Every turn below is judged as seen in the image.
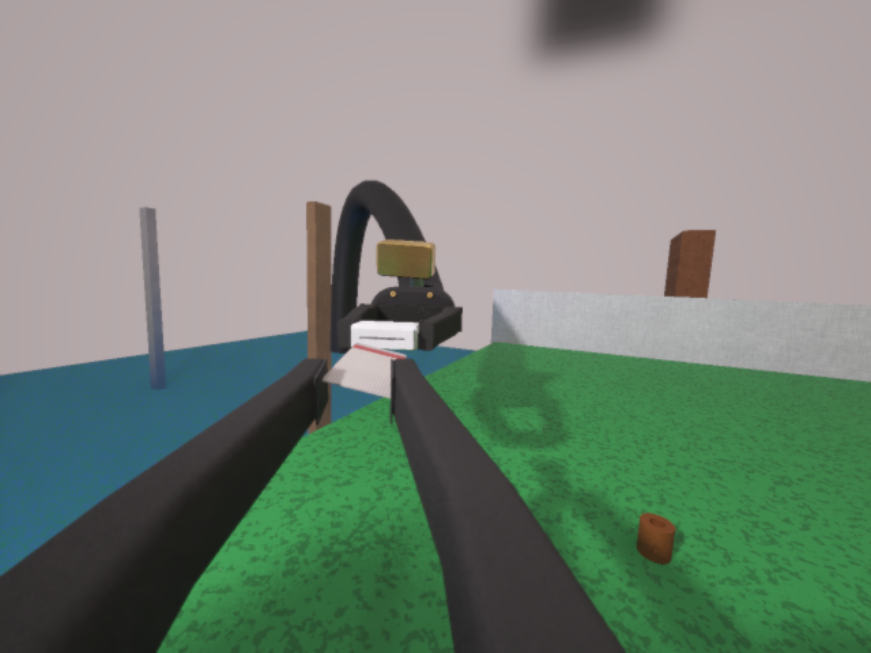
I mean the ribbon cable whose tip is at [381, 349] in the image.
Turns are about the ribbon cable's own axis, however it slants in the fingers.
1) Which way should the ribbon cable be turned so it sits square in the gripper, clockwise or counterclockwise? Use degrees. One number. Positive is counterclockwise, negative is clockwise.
13
